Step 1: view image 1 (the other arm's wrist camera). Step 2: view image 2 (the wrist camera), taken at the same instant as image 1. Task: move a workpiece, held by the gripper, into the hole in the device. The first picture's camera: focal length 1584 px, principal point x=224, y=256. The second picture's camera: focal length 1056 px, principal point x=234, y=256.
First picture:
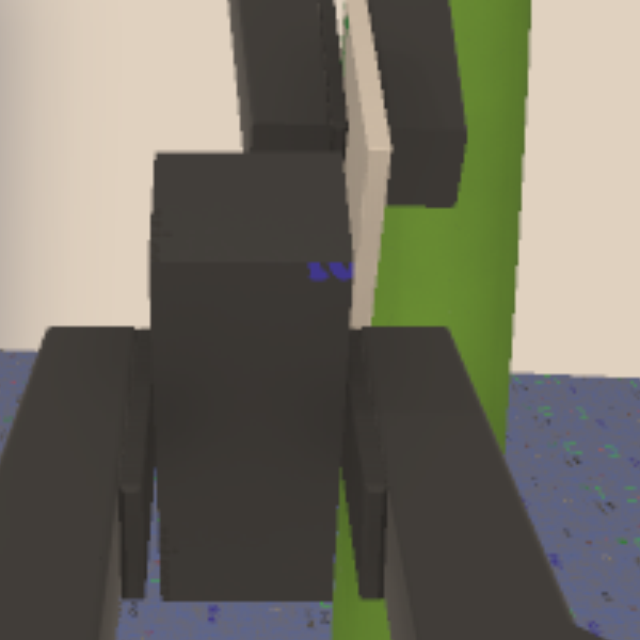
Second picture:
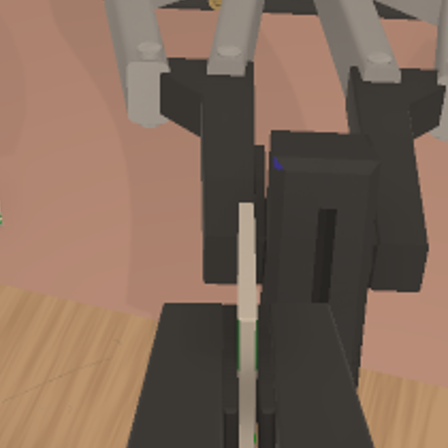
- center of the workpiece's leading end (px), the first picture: x=366, y=264
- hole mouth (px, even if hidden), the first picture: x=241, y=319
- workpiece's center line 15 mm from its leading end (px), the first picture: x=355, y=179
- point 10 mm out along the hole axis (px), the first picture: x=240, y=250
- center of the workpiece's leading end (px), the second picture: x=245, y=280
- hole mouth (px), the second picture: x=321, y=287
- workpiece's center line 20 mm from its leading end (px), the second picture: x=246, y=354
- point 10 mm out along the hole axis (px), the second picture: x=326, y=316
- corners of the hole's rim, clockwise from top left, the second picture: x=318, y=208, x=336, y=209, x=323, y=361, x=306, y=361
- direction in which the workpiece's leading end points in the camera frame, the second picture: [0.00, -0.45, 0.90]
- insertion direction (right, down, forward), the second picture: [0.00, -0.37, 0.93]
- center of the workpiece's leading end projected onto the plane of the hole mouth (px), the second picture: x=245, y=267
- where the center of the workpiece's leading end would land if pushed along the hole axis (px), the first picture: x=370, y=297

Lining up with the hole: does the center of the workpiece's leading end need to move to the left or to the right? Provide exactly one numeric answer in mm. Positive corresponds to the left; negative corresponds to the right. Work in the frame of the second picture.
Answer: -10.7

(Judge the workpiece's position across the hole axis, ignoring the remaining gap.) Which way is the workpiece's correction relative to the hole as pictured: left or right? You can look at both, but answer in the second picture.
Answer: Right

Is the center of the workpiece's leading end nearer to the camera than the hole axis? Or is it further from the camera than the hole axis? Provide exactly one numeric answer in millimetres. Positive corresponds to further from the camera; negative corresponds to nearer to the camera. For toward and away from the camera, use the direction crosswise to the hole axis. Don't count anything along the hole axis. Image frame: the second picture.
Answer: -4.5

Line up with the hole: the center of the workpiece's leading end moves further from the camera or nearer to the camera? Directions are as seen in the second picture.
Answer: further

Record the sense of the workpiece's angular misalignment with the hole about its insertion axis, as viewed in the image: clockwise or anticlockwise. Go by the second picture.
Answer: anticlockwise

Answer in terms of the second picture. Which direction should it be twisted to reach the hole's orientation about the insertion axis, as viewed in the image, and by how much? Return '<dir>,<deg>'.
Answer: clockwise,2

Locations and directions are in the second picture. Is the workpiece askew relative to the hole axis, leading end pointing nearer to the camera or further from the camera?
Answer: nearer

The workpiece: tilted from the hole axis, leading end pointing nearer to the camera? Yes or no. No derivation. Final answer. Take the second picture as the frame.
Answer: yes
